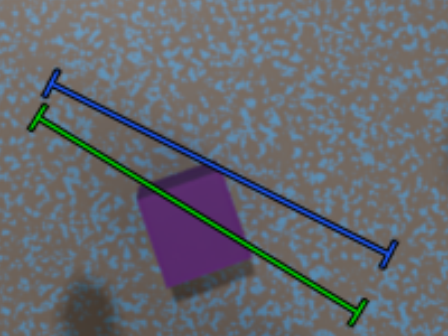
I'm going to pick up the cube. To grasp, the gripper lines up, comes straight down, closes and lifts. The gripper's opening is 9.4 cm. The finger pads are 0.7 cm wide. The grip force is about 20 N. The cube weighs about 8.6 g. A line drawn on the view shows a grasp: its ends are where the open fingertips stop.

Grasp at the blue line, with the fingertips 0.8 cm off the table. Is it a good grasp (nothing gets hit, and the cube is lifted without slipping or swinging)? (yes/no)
no
